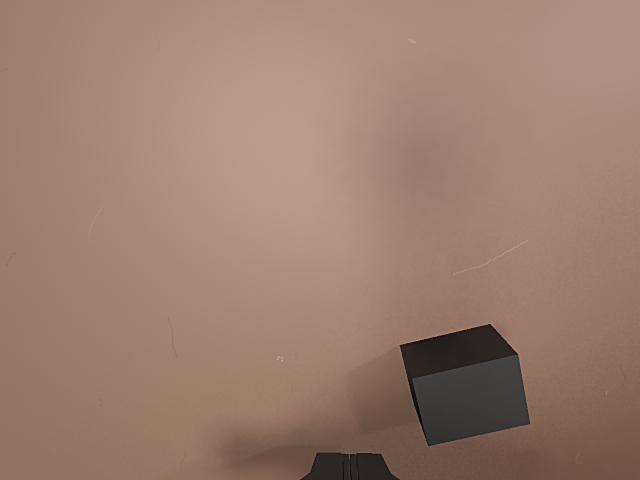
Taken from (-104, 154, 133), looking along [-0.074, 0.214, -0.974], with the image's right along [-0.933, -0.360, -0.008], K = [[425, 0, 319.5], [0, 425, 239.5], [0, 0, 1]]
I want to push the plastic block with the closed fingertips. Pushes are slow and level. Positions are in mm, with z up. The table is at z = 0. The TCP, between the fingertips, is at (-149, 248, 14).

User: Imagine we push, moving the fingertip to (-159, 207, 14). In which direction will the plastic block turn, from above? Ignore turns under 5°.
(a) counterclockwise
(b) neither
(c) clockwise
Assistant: c

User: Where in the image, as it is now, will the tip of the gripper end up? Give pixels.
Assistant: (426, 371)

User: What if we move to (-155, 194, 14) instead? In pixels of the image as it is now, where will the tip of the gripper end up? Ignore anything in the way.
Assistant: (433, 329)

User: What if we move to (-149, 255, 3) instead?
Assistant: (339, 458)
